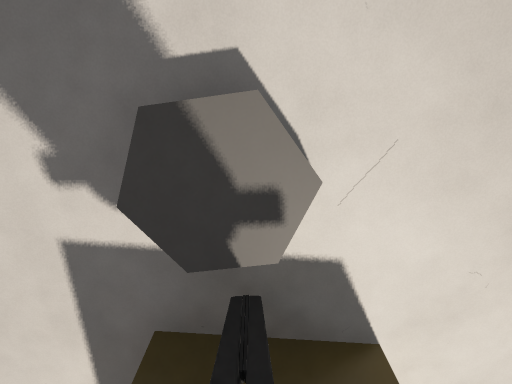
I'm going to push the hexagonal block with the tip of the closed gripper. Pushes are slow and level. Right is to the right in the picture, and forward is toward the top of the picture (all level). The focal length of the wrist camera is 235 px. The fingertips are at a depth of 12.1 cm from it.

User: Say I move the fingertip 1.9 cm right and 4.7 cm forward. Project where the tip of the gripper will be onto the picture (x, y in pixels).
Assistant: (287, 221)

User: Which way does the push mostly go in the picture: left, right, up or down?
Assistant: up

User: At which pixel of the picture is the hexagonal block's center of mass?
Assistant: (220, 187)

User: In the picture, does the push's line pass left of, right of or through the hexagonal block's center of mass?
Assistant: Right of it

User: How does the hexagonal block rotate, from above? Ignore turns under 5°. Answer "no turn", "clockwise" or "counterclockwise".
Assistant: counterclockwise
